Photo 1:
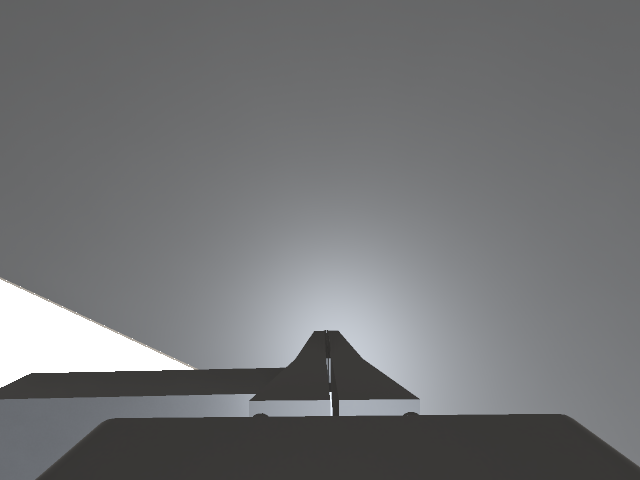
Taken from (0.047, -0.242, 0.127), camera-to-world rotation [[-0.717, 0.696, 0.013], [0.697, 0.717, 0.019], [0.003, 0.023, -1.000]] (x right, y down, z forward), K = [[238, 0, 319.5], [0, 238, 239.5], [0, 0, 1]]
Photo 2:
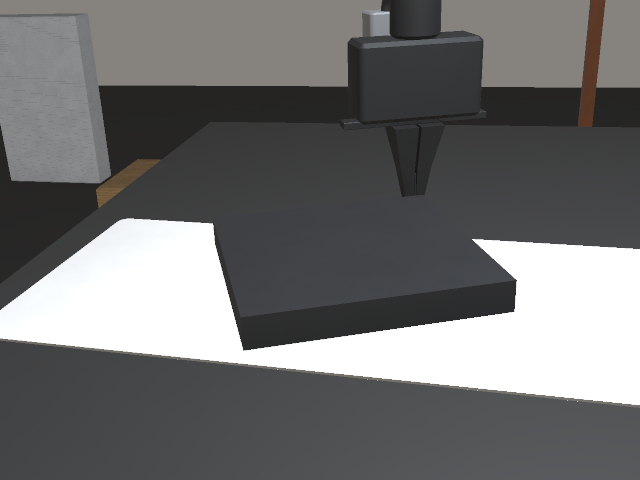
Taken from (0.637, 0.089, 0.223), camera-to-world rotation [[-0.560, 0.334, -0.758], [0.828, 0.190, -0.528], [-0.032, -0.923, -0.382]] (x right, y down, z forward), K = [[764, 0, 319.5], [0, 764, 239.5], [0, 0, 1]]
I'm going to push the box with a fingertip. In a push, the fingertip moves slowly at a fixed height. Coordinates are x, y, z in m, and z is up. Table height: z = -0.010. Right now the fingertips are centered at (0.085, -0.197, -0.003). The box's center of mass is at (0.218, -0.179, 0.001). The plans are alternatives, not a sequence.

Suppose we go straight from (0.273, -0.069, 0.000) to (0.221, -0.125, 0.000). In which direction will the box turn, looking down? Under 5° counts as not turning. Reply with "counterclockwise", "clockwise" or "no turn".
counterclockwise

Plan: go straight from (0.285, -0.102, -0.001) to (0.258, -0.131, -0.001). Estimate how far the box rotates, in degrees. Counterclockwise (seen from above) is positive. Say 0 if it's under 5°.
0

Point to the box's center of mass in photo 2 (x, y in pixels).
(347, 259)
